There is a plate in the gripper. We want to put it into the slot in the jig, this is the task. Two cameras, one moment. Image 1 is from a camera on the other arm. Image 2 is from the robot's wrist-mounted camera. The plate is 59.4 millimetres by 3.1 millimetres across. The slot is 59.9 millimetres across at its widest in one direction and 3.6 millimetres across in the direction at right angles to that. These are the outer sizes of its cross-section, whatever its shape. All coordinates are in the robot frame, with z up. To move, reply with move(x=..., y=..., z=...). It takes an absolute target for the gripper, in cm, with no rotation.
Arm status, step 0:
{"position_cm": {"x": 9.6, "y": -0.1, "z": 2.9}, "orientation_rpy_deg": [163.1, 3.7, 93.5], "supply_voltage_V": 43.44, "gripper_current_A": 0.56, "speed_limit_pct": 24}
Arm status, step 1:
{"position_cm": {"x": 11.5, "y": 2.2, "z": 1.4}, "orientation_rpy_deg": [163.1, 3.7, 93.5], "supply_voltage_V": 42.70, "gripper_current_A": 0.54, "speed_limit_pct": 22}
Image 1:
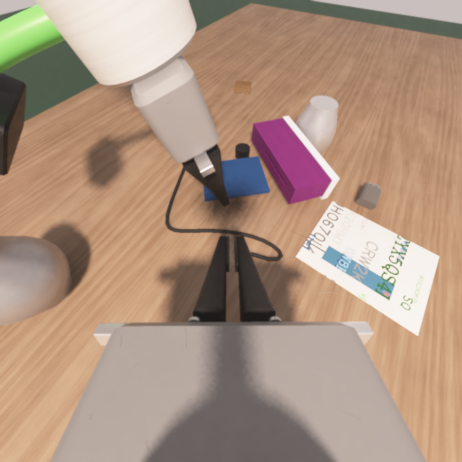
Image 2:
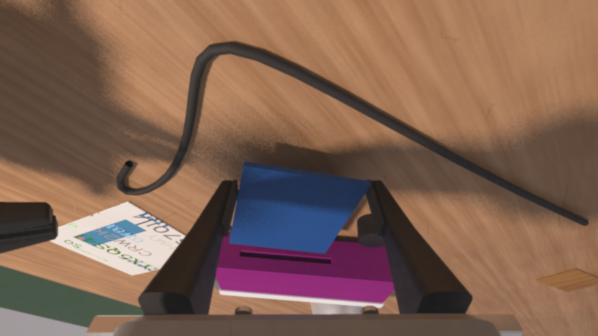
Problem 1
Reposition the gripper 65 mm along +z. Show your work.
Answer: Now at {"x": 11.5, "y": 2.2, "z": 1.4}
Move by {"x": 0.0, "y": 0.0, "z": 6.5}
x: 11.5 + 0.0 = 11.5
y: 2.2 + 0.0 = 2.2
z: 1.4 + 6.5 = 7.9
=> move(x=11.5, y=2.2, z=7.9)
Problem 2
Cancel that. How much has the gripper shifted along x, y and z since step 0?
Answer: {"x": 1.9, "y": 2.3, "z": -1.5}
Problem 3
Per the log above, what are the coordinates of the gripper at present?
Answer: {"x": 11.5, "y": 2.2, "z": 1.4}
